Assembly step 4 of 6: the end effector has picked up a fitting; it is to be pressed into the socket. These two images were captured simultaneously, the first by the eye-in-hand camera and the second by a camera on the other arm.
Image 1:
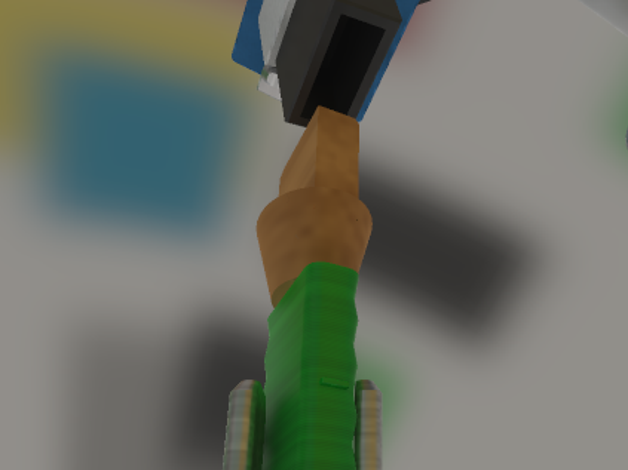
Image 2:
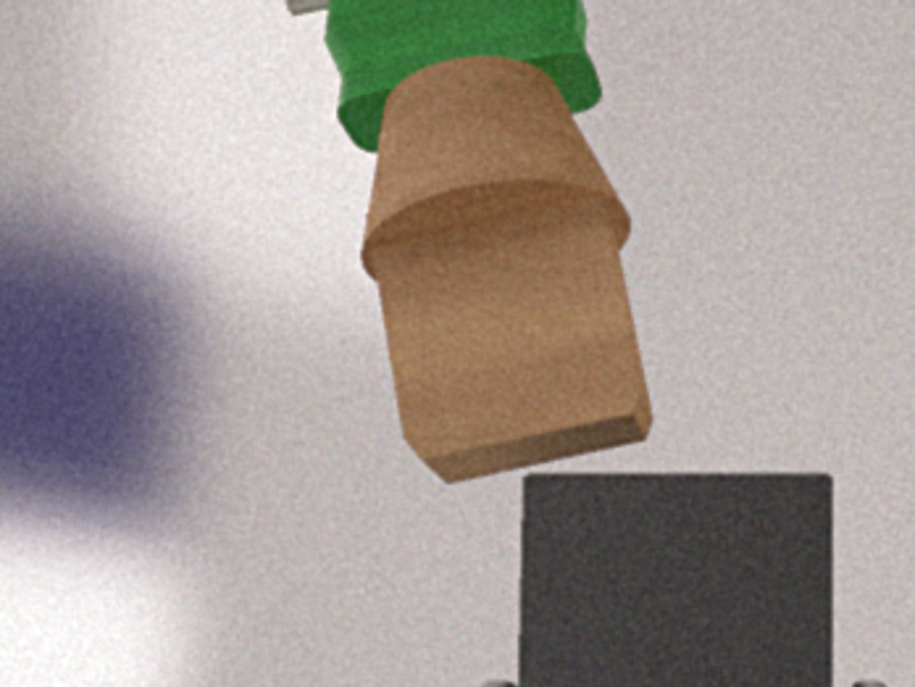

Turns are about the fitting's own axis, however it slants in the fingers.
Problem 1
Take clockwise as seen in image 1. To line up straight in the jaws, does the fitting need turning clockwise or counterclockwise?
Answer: Counterclockwise
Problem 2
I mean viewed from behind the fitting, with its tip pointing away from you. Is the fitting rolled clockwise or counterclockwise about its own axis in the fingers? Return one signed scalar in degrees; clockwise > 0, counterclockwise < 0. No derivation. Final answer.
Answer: 26.2
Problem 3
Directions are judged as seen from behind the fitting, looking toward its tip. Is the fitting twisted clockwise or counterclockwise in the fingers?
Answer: Clockwise
